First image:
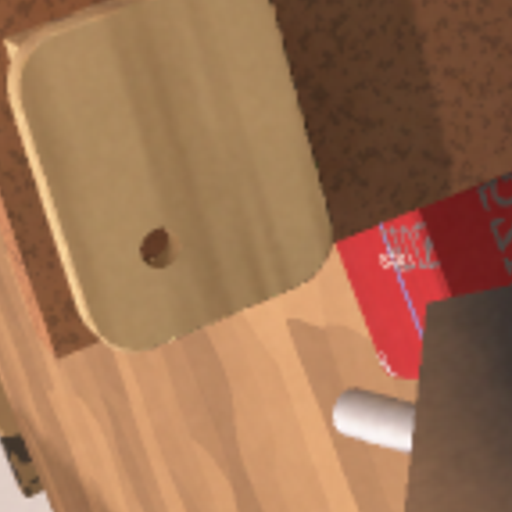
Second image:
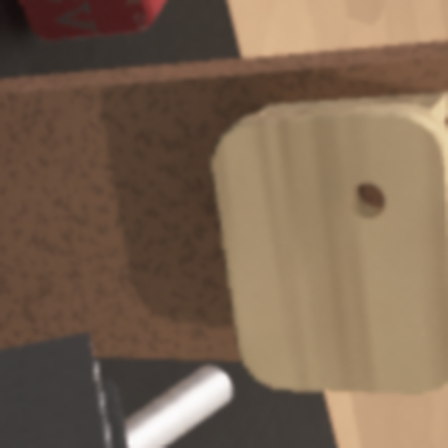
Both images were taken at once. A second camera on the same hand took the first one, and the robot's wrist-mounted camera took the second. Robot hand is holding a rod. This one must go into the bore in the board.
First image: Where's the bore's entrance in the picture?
(160, 248)
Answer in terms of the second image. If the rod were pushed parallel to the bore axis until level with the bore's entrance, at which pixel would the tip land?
(372, 200)
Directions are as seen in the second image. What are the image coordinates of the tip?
(214, 384)
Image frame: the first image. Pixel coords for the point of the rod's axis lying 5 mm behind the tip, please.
(389, 421)
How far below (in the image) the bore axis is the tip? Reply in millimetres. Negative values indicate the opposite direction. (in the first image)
0.2
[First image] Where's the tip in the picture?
(352, 411)
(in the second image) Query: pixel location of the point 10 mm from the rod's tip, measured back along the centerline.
(152, 428)
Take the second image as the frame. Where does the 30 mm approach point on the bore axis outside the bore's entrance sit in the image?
(291, 288)
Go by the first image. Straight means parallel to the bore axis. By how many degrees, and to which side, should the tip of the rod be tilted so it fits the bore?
16° to the right
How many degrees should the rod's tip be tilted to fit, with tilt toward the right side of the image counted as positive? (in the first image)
16°
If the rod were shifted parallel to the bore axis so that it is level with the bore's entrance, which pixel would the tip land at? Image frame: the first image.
(154, 250)
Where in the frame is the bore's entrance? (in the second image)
(367, 201)
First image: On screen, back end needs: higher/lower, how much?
Lower, 6°
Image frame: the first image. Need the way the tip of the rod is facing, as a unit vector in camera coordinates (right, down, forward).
[-0.70, -0.16, 0.70]
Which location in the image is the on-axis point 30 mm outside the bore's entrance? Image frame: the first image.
(253, 323)
